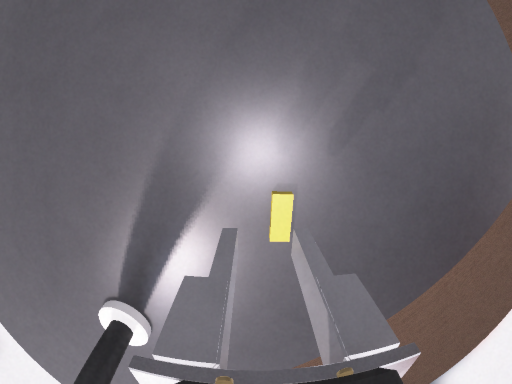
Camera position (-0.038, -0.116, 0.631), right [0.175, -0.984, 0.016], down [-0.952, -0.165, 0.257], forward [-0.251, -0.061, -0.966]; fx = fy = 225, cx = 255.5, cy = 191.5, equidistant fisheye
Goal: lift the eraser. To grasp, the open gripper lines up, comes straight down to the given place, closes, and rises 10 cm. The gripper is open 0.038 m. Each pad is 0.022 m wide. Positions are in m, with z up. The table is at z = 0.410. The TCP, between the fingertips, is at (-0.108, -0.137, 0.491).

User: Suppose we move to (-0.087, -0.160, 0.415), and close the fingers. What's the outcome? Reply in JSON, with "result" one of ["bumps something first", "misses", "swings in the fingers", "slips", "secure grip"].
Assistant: {"result": "secure grip"}
